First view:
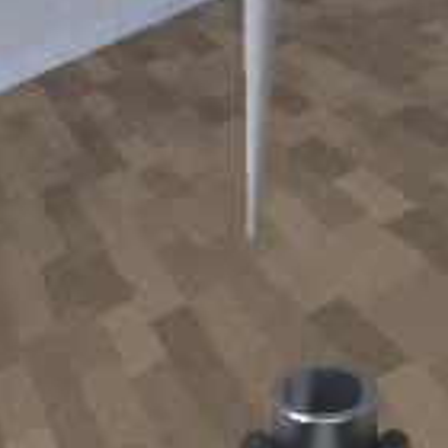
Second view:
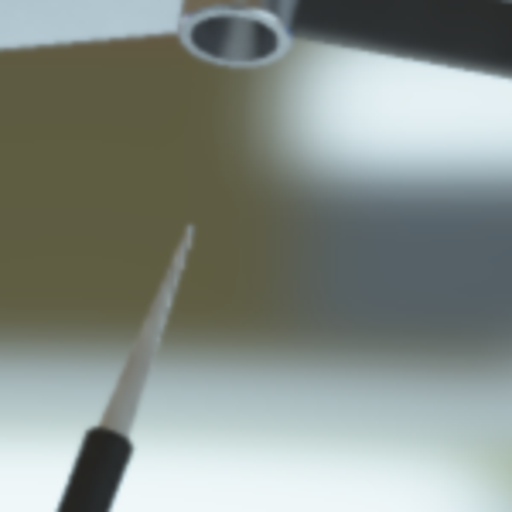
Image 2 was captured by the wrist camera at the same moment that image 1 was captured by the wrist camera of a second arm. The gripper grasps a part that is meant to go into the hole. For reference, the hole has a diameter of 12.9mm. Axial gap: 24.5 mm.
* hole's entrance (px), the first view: [324, 390]
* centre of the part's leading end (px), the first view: [251, 237]
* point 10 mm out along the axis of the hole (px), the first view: [324, 333]
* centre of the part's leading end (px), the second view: [191, 226]
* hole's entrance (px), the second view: [234, 39]
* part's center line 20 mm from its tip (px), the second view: [146, 345]
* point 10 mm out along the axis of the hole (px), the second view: [223, 106]
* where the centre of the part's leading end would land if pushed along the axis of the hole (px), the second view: [216, 72]
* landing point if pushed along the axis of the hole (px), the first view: [258, 382]
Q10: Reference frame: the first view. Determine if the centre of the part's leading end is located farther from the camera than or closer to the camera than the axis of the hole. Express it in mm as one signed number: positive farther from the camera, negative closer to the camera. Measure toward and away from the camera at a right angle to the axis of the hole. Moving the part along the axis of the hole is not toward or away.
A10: 2.7
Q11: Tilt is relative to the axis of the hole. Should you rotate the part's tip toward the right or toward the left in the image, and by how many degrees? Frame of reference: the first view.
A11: Toward the right, 5°
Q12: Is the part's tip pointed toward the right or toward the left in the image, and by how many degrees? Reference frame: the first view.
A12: Toward the left, 5°
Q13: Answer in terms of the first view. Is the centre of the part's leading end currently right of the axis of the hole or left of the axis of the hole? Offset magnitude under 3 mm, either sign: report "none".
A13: left
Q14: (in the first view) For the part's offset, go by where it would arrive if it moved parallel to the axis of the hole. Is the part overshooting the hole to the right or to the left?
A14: left
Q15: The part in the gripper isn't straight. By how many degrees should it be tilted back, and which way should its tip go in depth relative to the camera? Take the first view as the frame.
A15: 11°, tip away from the camera
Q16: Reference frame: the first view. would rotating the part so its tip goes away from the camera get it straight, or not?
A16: yes
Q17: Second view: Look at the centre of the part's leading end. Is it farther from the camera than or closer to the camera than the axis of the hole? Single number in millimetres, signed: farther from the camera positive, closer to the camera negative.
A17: 10.5
